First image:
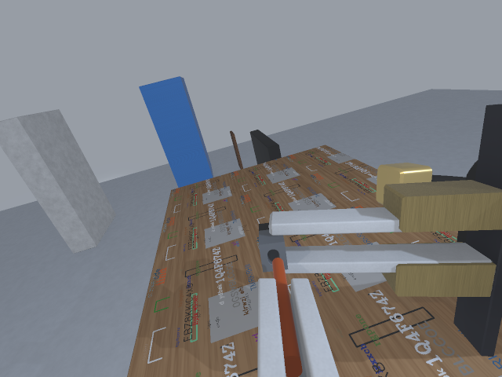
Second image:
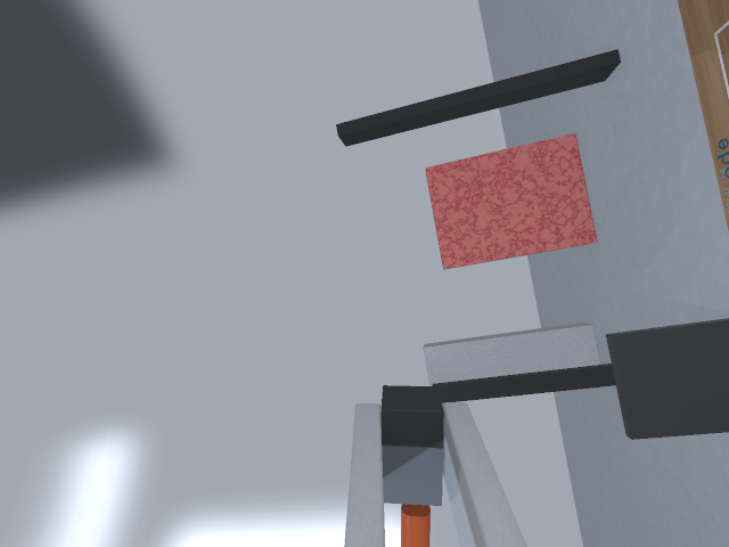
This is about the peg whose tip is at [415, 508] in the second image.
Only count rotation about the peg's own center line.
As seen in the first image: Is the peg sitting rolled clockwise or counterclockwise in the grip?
counterclockwise
